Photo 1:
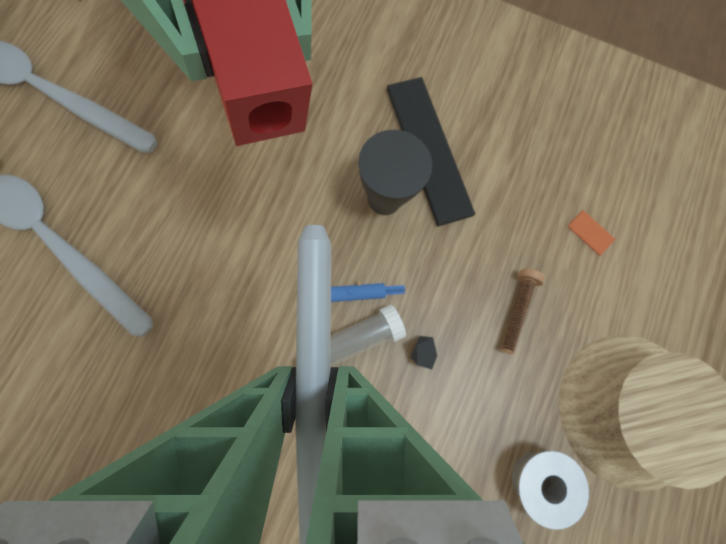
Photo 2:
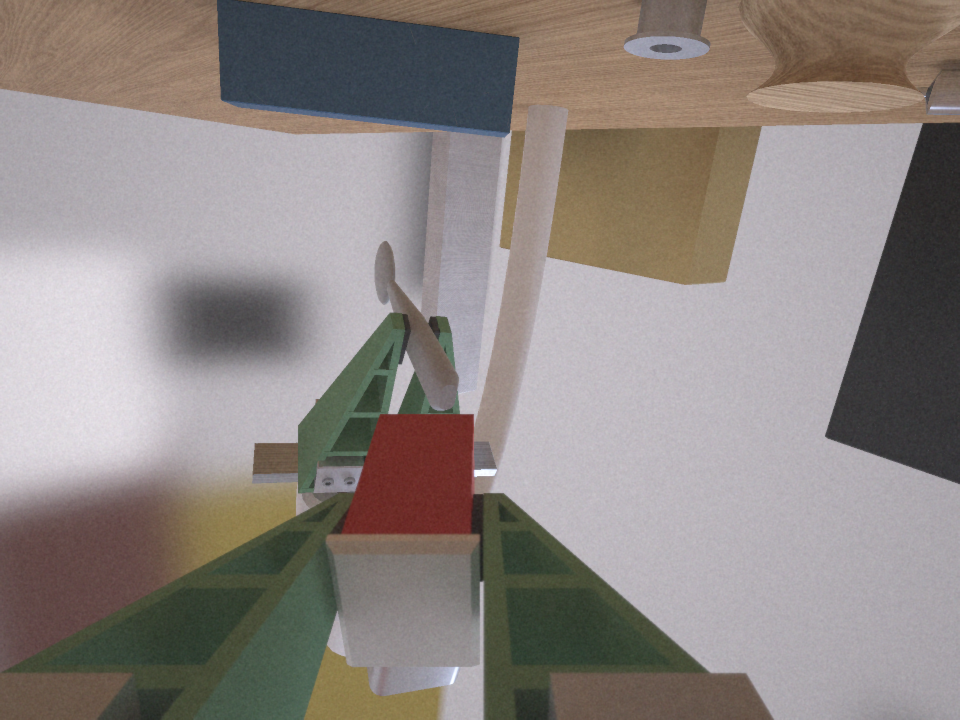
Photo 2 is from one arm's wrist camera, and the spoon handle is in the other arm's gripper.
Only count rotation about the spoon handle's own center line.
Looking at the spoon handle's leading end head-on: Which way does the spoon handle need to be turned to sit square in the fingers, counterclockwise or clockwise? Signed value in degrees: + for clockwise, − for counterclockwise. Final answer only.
0
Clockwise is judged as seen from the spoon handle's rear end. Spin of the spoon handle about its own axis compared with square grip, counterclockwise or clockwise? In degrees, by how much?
0°
